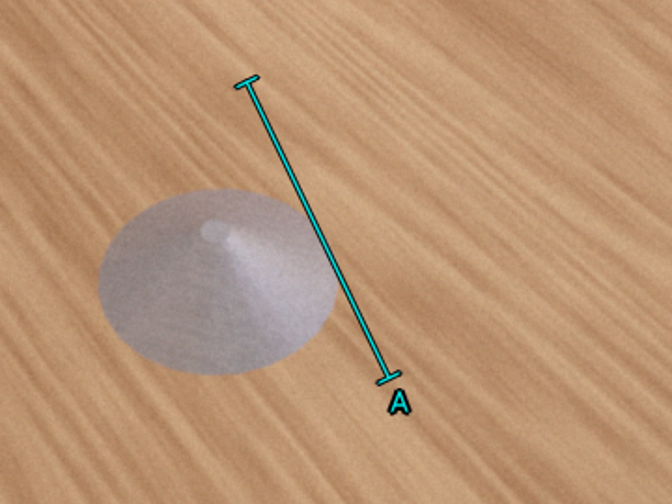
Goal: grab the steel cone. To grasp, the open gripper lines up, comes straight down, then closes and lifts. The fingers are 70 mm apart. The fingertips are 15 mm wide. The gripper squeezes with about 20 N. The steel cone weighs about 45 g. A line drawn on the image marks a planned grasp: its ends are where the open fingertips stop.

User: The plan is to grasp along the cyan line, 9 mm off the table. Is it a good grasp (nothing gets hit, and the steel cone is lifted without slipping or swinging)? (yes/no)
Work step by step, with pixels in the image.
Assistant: Open fingertips: [246, 82] and [388, 378]
Way in: clear.
Between the pads: nothing. They close 2 mm short of it.
Answer: no
